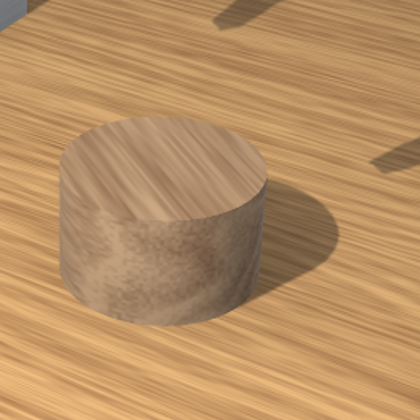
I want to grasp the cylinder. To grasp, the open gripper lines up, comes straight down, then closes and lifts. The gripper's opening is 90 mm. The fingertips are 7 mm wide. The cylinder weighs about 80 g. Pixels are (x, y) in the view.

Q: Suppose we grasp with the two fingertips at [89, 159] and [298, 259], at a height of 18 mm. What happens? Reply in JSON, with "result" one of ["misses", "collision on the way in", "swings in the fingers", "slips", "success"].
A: {"result": "success"}
